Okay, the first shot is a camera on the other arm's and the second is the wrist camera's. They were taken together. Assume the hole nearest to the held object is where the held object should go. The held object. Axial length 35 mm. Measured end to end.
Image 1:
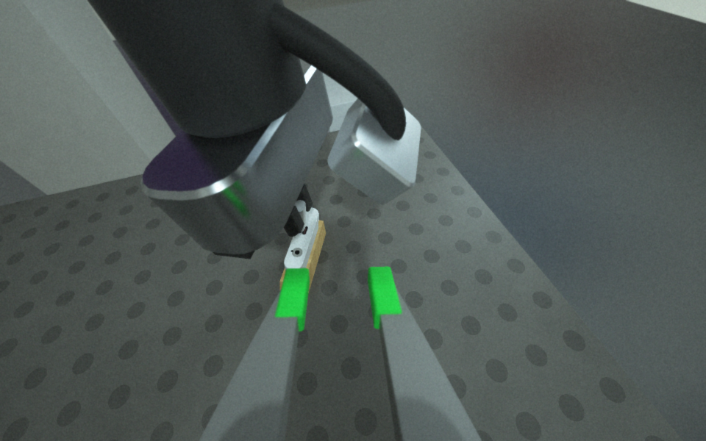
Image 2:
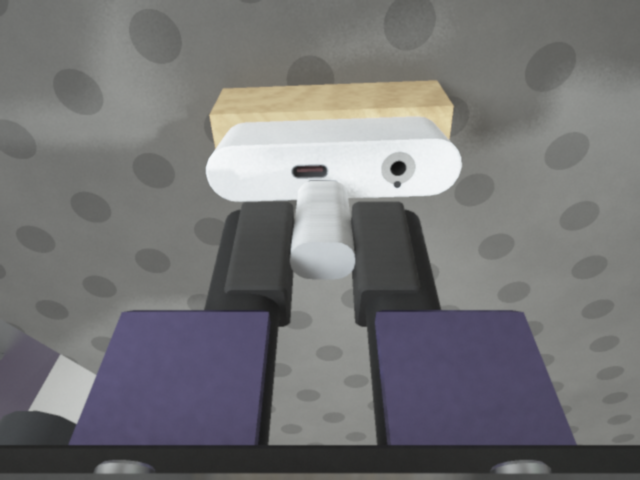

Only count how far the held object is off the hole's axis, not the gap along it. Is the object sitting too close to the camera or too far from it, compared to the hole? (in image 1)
Too close
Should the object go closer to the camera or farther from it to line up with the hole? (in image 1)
Farther
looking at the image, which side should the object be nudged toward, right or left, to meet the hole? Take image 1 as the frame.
right
